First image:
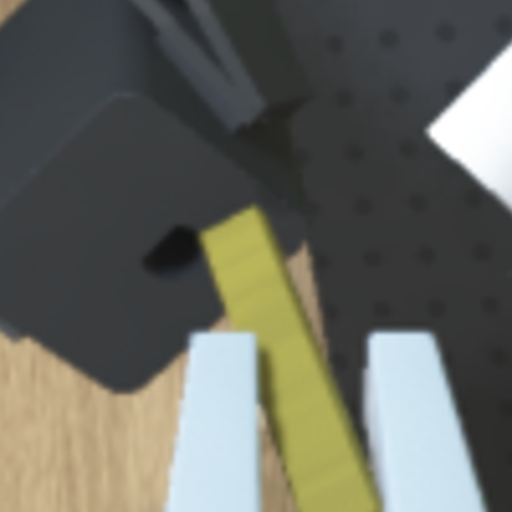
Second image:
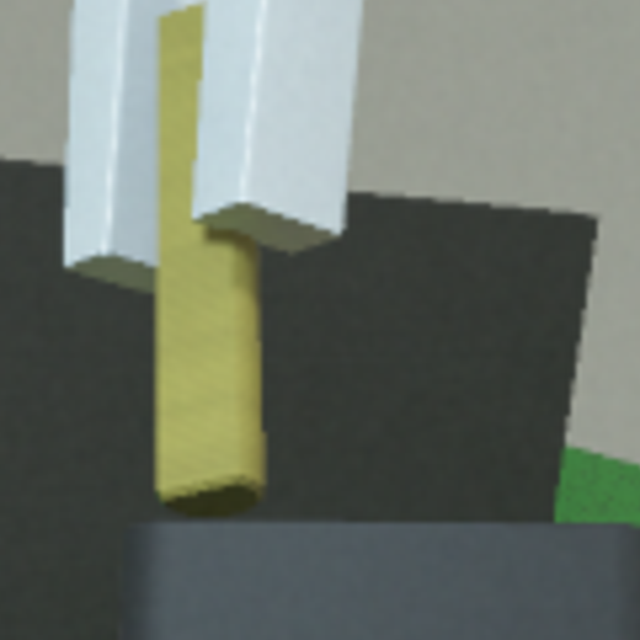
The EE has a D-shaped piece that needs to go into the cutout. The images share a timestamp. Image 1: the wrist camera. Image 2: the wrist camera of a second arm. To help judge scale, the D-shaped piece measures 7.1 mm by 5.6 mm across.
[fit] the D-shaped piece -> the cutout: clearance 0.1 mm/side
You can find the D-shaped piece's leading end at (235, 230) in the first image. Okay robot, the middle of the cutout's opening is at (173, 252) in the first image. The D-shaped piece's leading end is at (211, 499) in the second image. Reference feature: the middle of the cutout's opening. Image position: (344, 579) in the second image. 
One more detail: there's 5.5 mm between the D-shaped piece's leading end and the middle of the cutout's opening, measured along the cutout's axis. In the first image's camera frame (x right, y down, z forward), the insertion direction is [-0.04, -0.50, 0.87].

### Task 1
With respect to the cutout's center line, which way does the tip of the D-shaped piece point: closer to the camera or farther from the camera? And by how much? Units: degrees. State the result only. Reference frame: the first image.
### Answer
closer, 5°
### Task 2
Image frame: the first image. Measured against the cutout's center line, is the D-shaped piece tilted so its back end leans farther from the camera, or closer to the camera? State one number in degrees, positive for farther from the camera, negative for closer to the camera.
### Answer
5
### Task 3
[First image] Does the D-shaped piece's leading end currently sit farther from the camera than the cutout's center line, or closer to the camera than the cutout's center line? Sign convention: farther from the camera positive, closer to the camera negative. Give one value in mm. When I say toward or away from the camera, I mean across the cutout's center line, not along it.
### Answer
-6.1
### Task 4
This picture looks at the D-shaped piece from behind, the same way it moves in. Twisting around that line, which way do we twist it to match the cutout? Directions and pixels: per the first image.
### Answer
Counterclockwise.
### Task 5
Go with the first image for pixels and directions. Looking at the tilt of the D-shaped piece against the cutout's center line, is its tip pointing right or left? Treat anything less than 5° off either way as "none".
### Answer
left
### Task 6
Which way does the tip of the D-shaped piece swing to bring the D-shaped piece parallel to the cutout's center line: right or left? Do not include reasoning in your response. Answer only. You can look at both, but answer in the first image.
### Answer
right
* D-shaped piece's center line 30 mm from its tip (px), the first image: (315, 441)
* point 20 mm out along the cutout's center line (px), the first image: (178, 372)
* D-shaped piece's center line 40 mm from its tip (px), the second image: (204, 26)
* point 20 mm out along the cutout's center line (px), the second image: (348, 296)
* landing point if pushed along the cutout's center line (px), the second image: (208, 579)
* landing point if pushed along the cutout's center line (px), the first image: (232, 201)
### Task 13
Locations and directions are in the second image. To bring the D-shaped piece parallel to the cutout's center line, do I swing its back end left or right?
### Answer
right
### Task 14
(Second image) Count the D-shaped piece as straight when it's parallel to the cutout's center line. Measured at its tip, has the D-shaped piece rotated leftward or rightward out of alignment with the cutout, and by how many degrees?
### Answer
Rightward, 3°
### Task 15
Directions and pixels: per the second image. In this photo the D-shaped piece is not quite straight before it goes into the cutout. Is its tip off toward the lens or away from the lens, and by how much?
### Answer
Toward the lens, 11°
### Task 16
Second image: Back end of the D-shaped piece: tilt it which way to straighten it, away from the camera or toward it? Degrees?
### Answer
Toward the camera, 11°
